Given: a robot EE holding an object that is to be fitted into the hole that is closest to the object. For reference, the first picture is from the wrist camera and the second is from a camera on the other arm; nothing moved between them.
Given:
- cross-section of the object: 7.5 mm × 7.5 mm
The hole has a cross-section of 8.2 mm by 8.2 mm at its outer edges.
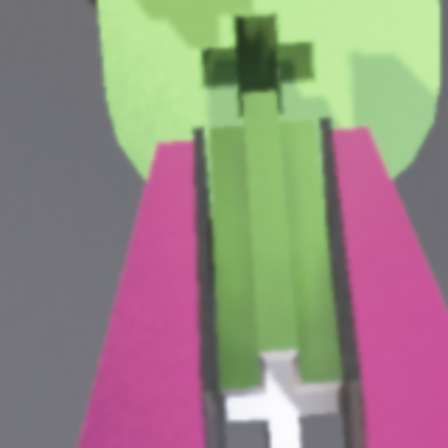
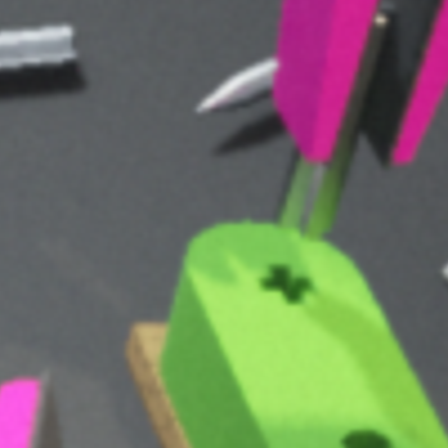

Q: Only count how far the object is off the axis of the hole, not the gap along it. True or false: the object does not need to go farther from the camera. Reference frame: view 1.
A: True

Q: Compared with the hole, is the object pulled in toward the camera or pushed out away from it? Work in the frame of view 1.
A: Pushed out
